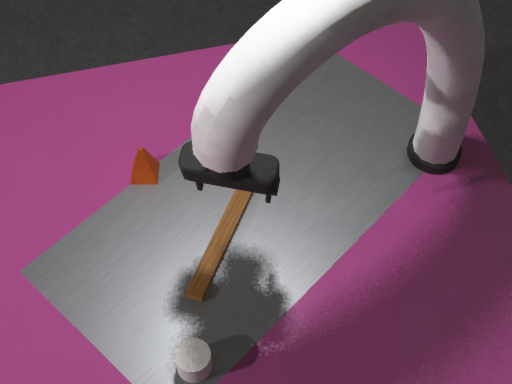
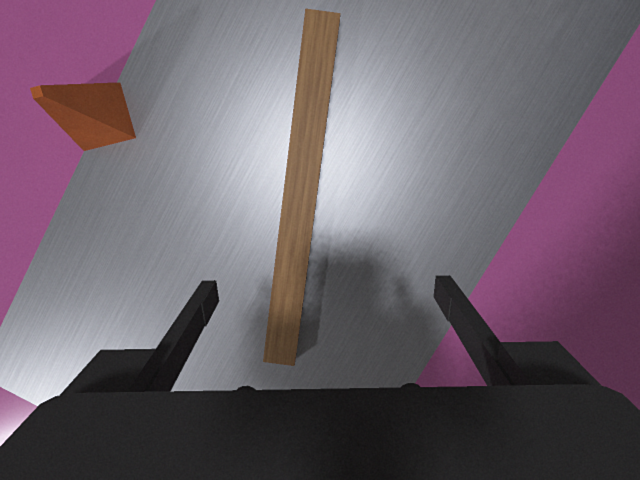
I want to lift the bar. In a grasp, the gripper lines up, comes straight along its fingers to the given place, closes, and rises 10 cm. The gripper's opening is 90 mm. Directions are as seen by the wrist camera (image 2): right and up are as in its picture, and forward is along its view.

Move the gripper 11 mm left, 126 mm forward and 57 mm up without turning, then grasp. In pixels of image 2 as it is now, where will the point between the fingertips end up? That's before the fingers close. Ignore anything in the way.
(309, 192)

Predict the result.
The fingers miss it, and close on air.

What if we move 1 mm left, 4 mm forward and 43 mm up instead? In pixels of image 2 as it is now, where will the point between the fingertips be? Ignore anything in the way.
(324, 187)

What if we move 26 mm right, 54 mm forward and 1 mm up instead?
(369, 273)

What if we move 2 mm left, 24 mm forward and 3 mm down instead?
(321, 288)

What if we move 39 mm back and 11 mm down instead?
(327, 341)
